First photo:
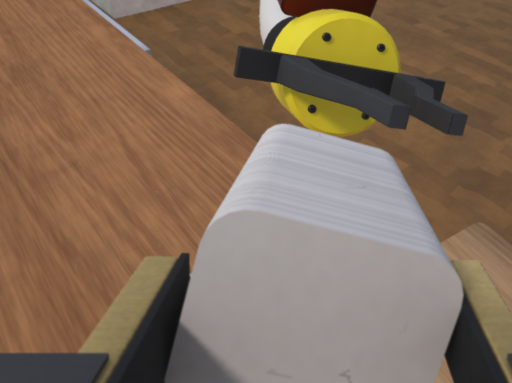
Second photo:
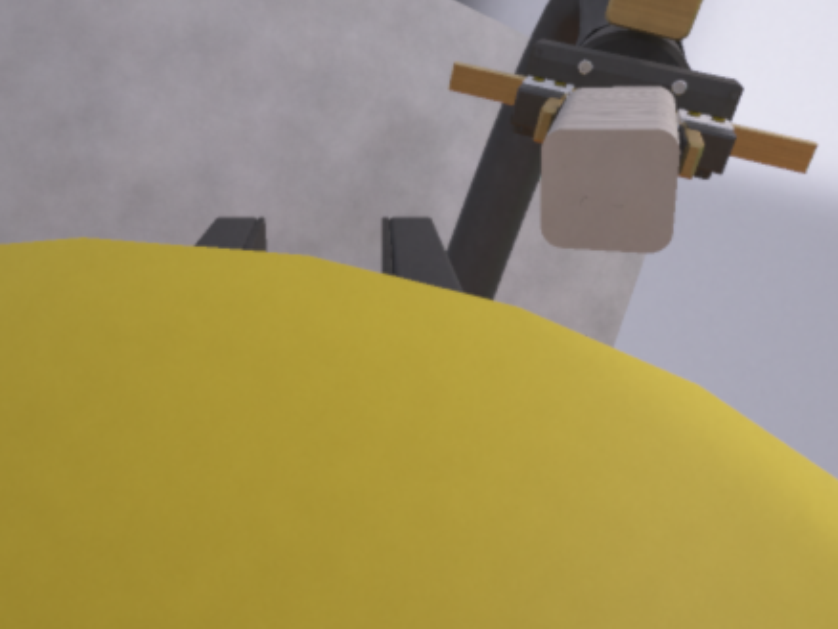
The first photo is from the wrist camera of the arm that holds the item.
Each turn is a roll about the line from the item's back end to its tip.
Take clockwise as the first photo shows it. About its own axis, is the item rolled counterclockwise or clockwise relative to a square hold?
Clockwise
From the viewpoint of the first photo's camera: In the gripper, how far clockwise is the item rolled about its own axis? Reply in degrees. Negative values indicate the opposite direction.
14
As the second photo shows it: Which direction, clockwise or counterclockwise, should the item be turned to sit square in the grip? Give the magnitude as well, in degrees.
Clockwise, 14°
